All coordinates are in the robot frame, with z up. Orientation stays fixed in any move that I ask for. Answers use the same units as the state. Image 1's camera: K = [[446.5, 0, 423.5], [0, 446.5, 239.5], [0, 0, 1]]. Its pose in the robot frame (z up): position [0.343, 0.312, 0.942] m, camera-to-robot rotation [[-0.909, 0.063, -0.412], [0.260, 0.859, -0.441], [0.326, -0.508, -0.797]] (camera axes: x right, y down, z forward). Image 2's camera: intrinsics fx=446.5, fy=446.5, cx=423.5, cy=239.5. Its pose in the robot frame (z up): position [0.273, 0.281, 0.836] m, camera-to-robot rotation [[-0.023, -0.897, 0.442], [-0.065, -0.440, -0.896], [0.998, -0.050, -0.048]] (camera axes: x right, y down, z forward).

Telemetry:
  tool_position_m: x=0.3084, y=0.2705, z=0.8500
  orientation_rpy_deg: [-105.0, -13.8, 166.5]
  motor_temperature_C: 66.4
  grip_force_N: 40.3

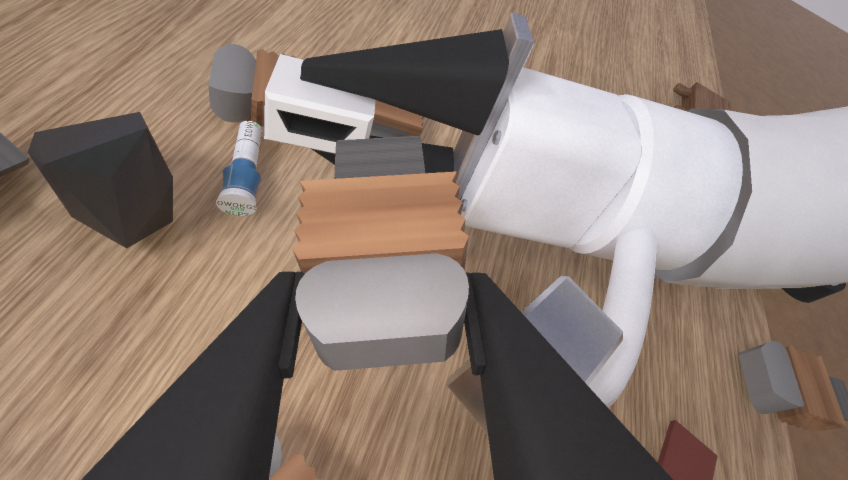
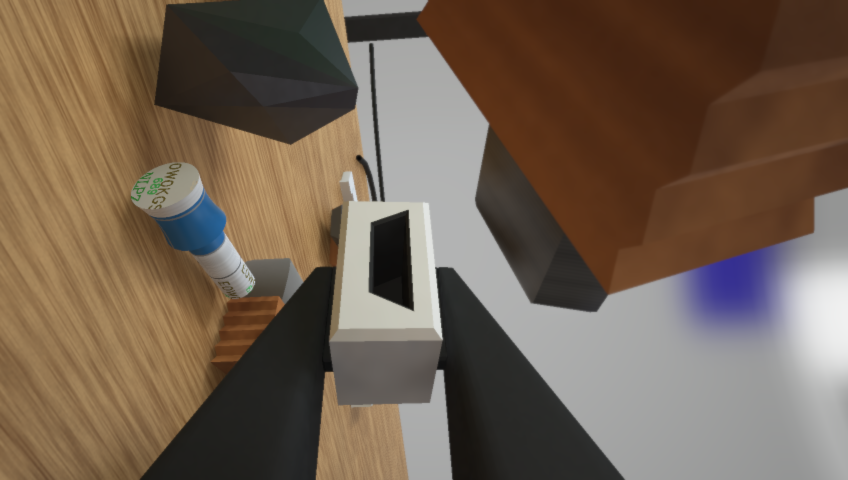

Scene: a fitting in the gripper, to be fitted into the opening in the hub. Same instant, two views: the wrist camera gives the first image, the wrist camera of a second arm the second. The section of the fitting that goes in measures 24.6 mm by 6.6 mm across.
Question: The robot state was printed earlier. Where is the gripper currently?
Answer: x=0.3084, y=0.2705, z=0.8500
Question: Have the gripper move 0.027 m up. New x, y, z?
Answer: x=0.3084, y=0.2705, z=0.8770
